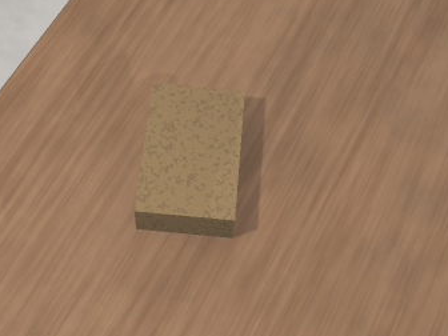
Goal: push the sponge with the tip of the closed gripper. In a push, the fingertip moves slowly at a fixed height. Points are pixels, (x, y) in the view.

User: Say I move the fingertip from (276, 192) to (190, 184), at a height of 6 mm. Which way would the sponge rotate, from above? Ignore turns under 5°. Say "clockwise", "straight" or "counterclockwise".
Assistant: clockwise
